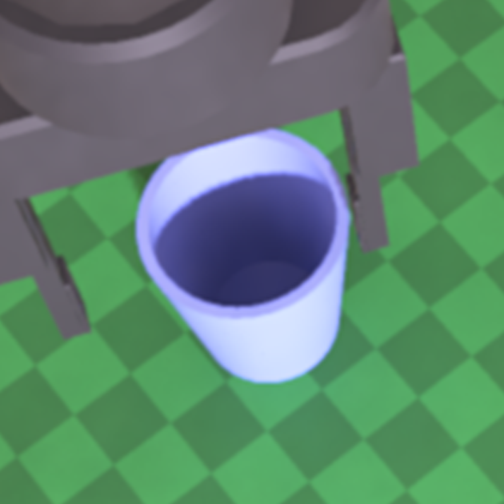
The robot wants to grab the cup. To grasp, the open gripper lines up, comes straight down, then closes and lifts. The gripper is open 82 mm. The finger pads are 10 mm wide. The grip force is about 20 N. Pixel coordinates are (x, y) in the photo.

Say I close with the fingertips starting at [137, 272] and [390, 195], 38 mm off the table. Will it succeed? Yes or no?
Yes
